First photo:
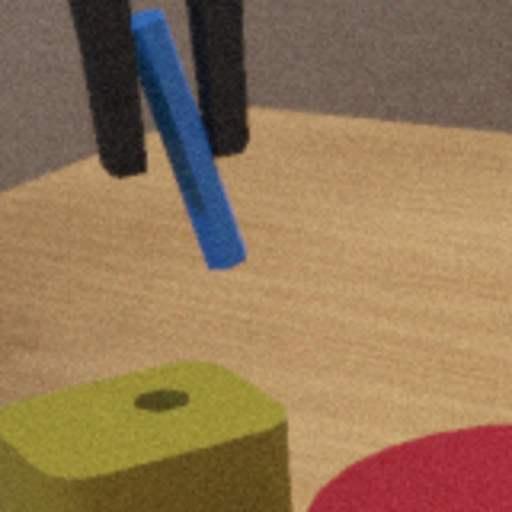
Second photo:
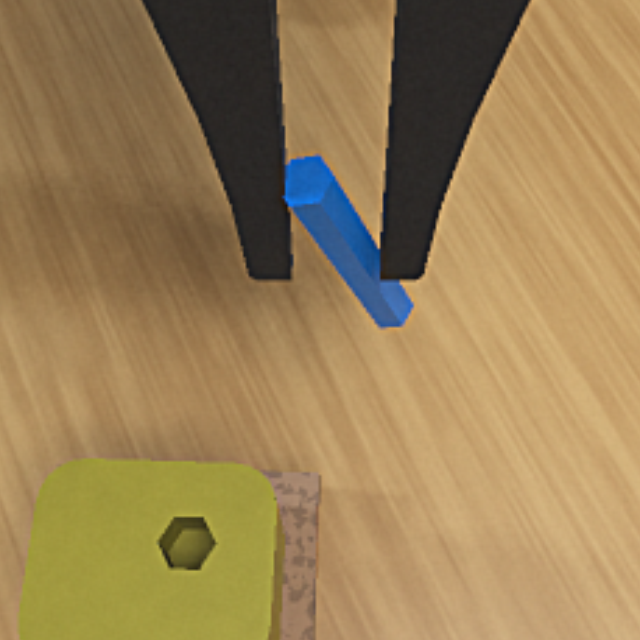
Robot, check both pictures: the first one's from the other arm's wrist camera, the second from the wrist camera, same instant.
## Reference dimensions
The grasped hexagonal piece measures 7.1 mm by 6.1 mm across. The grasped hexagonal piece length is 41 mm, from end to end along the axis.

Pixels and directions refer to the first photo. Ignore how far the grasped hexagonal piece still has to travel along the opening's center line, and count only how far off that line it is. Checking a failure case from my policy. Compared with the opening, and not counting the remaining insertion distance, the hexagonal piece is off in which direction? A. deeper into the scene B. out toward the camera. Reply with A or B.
A

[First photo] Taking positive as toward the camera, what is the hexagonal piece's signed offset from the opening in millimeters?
-43 mm

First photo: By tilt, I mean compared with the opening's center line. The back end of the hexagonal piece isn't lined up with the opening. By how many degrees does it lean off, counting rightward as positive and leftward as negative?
-14°

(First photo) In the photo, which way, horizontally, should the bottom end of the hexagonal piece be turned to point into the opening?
Left

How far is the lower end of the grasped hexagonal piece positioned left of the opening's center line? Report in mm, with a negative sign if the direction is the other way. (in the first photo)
-11

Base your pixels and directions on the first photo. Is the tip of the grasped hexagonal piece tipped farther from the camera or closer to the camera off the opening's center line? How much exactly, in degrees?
8° farther

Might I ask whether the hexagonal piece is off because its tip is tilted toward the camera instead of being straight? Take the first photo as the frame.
No

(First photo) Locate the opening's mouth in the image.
(161, 400)

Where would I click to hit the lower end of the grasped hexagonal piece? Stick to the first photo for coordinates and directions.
(227, 259)

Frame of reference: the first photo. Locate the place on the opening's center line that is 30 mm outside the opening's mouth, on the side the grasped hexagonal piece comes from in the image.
(144, 182)

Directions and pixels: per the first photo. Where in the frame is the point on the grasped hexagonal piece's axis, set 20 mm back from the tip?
(187, 146)

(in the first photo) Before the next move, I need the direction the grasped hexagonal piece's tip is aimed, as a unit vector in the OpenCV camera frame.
[0.30, 0.87, 0.40]

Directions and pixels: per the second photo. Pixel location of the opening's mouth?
(186, 542)

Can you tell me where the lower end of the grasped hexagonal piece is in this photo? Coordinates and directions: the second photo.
(390, 307)

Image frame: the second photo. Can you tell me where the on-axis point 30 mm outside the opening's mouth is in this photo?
(152, 496)

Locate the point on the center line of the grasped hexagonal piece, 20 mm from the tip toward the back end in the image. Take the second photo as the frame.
(354, 254)

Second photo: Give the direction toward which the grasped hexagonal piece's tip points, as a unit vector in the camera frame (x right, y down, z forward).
[0.28, 0.40, 0.87]

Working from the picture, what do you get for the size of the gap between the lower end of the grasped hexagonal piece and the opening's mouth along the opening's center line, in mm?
5

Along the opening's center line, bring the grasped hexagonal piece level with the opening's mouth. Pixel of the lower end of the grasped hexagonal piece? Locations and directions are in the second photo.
(389, 319)

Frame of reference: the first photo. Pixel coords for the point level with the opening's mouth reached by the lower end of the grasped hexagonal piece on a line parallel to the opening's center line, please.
(229, 287)

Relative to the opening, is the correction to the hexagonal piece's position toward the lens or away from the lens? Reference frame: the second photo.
Toward the lens

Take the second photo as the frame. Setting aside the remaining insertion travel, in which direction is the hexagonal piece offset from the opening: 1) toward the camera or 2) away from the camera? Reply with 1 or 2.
2
